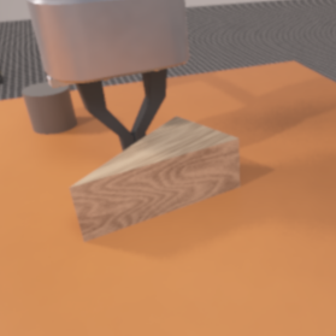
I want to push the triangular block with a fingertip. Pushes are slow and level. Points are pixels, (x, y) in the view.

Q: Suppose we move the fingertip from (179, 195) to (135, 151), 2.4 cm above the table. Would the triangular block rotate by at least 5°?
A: Yes.
